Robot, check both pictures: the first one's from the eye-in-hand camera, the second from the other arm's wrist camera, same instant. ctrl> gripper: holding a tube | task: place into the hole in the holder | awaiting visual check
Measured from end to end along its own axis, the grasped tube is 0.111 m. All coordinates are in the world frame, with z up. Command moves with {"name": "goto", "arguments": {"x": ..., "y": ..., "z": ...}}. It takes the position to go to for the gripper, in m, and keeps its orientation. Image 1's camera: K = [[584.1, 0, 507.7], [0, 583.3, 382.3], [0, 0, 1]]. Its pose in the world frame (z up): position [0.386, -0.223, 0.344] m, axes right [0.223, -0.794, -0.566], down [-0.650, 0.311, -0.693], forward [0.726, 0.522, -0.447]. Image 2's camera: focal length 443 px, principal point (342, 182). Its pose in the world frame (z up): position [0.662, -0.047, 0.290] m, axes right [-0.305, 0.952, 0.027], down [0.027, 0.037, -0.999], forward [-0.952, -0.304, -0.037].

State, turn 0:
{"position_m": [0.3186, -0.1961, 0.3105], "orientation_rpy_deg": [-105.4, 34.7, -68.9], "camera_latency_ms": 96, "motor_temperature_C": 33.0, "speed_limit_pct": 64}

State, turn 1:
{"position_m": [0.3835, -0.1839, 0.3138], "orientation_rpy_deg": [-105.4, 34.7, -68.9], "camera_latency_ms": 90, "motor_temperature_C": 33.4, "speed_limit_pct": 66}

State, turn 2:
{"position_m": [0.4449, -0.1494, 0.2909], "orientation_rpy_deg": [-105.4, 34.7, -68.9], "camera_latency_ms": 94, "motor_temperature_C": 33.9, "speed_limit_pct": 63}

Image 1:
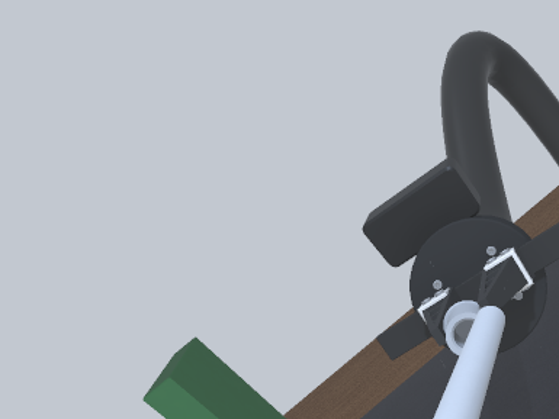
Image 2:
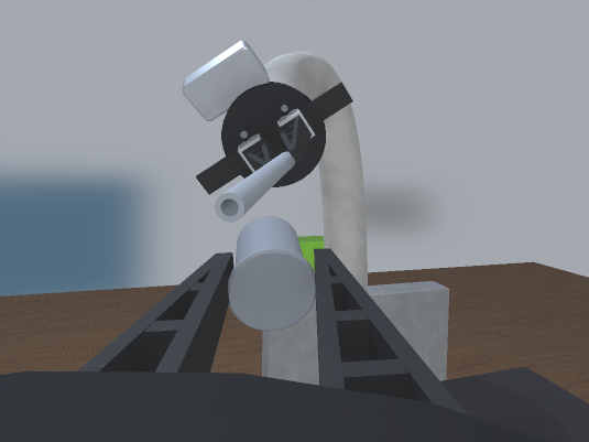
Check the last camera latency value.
94 ms
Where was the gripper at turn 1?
[0.3835, -0.1839, 0.3138]
